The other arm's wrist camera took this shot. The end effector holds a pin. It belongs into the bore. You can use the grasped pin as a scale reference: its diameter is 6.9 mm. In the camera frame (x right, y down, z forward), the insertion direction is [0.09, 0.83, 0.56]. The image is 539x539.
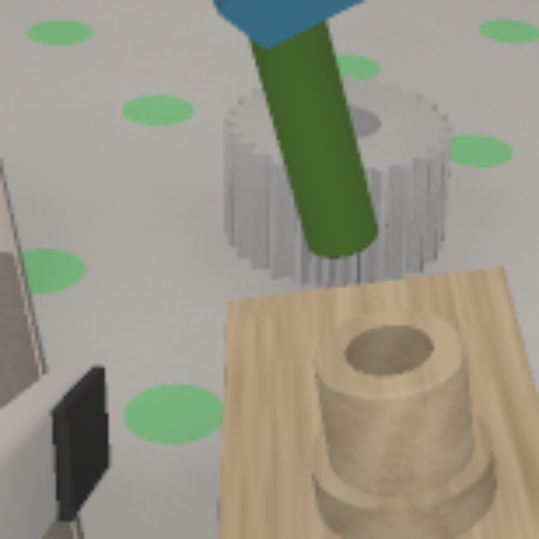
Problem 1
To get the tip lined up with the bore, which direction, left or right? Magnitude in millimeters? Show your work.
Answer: Tip at [344, 241], bore at [389, 350]
Gap along the axis ≈ 13.2 mm
Pushed straight in, it lands at [360, 356]
Its miss has a component of 29.6 px left
Scale that way ≈ 10.13 px/mm
Offset = 29.6 / 10.13 = 2.9 mm
=> Right, 2.9 mm
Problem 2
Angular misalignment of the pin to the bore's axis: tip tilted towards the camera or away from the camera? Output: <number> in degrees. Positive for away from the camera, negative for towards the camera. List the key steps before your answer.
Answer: If it were straight, the pin would be seen about 60° from end-on
It's seen about 62° from end-on
Its rear end leans 62 - 60 = 2° away from the camera, so its tip points towards the camera
=> -2
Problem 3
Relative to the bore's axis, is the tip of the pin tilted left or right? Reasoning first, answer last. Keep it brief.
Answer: Tip at [344, 241]
10 mm back along its center line: [319, 146]
If it were straight, that would be at [331, 146]
The difference has a component of 12.1 px left
At about 11.14 px/mm, that's 12.1 / 11.14 = 1.1 mm
Its rear end leans asin(1.1 / 10) = 6° that way, so its tip points right
=> Right
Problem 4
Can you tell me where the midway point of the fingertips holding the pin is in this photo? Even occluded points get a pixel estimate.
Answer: [231, 4]
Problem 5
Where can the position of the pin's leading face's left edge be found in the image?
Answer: [313, 248]
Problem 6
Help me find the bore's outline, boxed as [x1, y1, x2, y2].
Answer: [345, 325, 433, 376]
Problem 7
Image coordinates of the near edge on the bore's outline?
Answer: [392, 375]
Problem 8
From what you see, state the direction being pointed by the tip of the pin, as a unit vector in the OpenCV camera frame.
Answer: [0.20, 0.82, 0.54]
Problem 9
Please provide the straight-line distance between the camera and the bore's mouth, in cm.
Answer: 14.5 cm
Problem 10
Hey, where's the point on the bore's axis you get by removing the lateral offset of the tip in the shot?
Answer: [374, 235]
